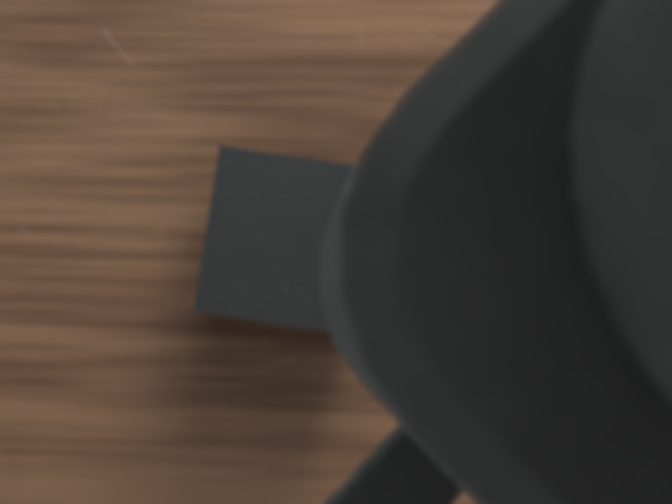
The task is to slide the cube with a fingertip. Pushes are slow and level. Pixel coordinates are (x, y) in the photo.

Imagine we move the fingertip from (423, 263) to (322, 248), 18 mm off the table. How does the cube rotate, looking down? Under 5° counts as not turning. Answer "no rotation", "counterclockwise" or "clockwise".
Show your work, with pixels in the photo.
In the photo, it goes mostly left.
The center of mass is at (288, 243).
The push's line passes through the center of mass.
Pushing left, through the center of mass, slides it with almost no turn.
Answer: no rotation
